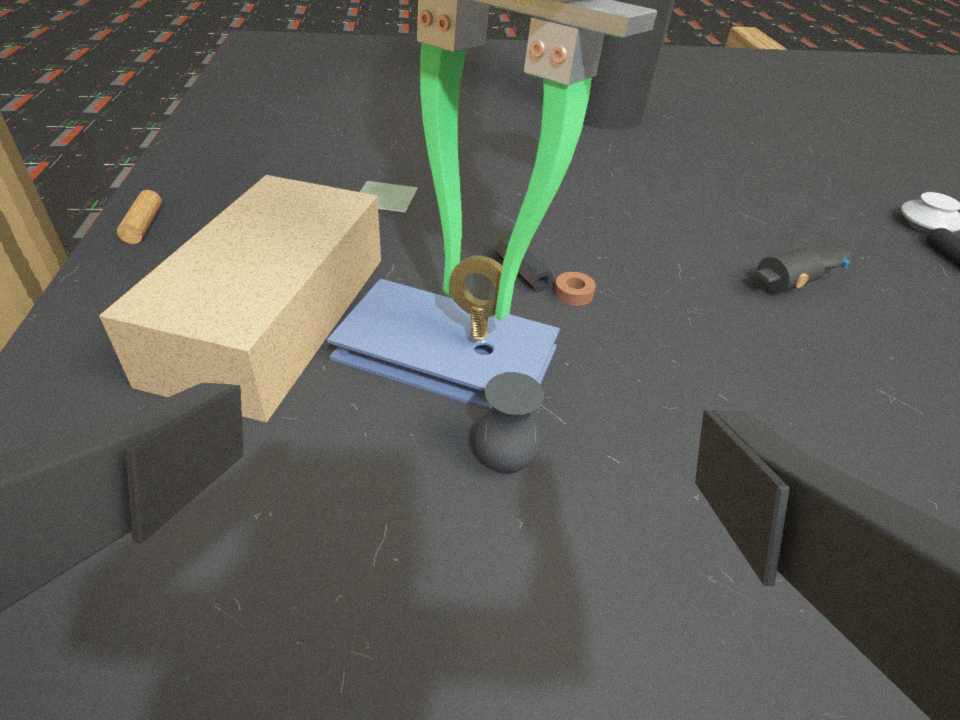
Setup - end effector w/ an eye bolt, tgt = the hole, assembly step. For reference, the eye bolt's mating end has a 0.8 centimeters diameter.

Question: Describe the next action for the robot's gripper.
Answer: Tilt the eye bolt's tail end 2° right and 10° towards the camera, pivoting on its leading end. Move the eye bolt 2.8 mm right and 0.9 mm towards the camera. Then push it straight in.
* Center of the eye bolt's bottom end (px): (478, 335)
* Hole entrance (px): (483, 347)
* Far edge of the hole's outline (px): (484, 341)
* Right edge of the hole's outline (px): (493, 348)
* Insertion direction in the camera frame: [-0.06, 0.74, 0.67]
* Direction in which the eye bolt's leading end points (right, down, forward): [-0.03, 0.85, 0.53]
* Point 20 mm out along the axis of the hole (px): (486, 314)
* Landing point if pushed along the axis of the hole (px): (477, 346)
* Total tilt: 10°
